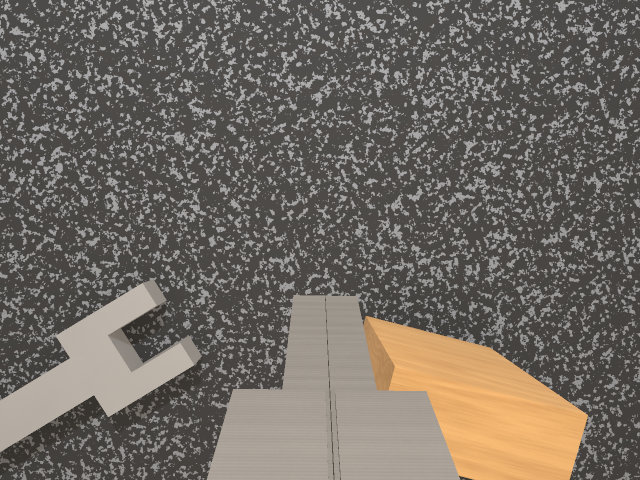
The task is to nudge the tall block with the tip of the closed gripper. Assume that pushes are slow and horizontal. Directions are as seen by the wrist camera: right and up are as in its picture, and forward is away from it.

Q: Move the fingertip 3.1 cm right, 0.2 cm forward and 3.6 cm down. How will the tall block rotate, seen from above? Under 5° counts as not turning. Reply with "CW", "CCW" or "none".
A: CCW

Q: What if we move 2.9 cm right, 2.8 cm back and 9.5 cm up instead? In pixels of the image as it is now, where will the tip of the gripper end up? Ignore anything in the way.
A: (429, 0)

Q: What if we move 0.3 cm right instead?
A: (333, 316)

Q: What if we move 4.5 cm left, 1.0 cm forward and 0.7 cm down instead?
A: (205, 329)

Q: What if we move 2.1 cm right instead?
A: (384, 316)
